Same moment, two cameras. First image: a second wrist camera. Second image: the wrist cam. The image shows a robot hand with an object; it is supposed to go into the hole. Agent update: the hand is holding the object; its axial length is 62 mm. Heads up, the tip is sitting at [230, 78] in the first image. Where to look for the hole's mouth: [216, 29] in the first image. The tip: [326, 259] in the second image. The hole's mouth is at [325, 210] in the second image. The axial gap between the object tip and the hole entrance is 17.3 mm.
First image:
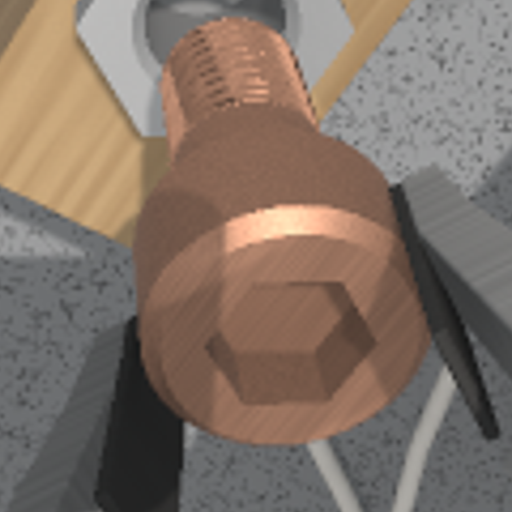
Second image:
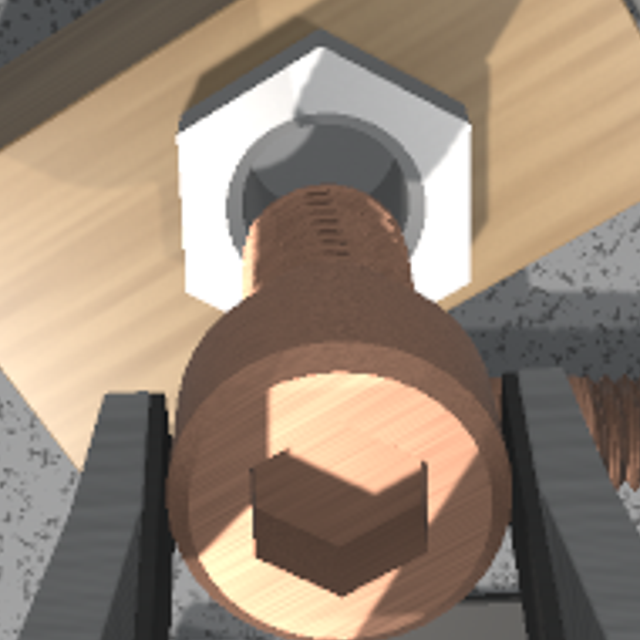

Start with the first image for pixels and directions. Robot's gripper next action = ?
It's lined up and straight, so guide it straight in.
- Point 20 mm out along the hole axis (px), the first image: [230, 88]
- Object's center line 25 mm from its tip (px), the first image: [250, 167]
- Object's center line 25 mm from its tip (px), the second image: [331, 344]
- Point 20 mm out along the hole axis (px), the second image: [329, 267]
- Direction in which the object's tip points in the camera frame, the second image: [0.00, -0.44, 0.90]
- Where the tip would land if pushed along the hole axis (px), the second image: [323, 210]
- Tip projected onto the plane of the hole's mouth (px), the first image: [218, 28]
